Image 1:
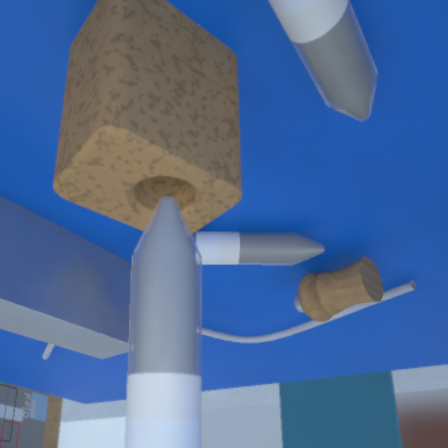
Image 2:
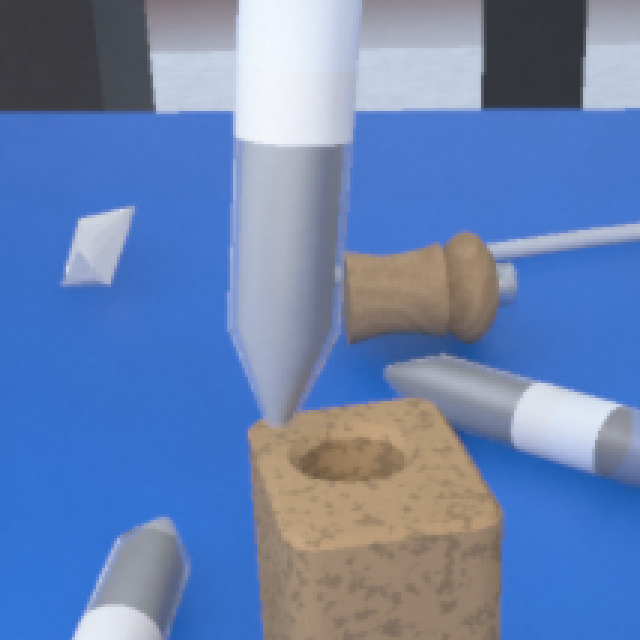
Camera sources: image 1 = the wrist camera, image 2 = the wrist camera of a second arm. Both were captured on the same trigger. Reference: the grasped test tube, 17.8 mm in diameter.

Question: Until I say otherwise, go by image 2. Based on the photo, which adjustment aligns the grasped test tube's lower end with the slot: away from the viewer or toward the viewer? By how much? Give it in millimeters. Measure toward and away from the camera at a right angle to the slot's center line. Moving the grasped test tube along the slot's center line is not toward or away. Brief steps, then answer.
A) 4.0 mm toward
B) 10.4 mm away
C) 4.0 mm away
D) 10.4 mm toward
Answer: Image 2: tip at [279, 423], slot at [352, 451]
Image 1: tip at [168, 200], slot at [164, 200]
Let g be the gap along the axis, d the offset away from image 2's camera, and s the offset to the right in image 2
s ≈ -12.0 mm
In image 2 it looks 5.0 mm out along the axis: 0.89 g + 0.46 d + 0.01 s = 5.0
In image 1 it looks 0.9 mm across the axis (right is positive): 0.72 d - 0.7 s = 0.9
Solving: g = 11.1 mm, d = -10.4 mm
Answer: B

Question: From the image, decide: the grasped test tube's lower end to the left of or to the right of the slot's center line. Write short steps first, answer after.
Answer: Tip at [279, 423], slot at [352, 451]
Gap along the axis ≈ 11.2 mm
Pushed straight in, it lands at [282, 483]
Its miss has a component of 70.5 px to the left
Scale that way ≈ 5.87 px/mm
Offset = 70.5 / 5.87 = 12.0 mm
Answer: Left

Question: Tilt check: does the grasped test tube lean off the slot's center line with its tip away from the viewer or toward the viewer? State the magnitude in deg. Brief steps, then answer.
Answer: If it were straight, the grasped test tube would be seen about 64° from end-on
It's seen about 70° from end-on
Its back end leans 70 - 64 = 6° away from the viewer, so its tip points toward the viewer
Answer: 6° toward

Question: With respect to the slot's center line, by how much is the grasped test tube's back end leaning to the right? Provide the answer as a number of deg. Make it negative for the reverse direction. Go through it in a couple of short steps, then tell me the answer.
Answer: Tip at [279, 423]
50 mm back along its center line: [295, 108]
If it were straight, that would be at [259, 116]
The difference has a component of 34.8 px to the right
At about 6.77 px/mm, that's 34.8 / 6.77 = 5.1 mm
Its back end leans asin(5.1 / 50) = 6° that way, so its tip points to the left
Answer: +6

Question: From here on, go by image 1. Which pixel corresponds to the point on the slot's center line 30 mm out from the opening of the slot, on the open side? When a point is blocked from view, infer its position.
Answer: [161, 291]

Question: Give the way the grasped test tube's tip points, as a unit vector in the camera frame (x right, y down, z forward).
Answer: [0.02, -0.98, 0.19]

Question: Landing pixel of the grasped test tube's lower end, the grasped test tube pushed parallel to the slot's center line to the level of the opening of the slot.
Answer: [169, 165]

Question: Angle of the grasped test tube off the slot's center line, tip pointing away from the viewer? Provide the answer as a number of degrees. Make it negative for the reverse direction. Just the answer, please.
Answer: -9
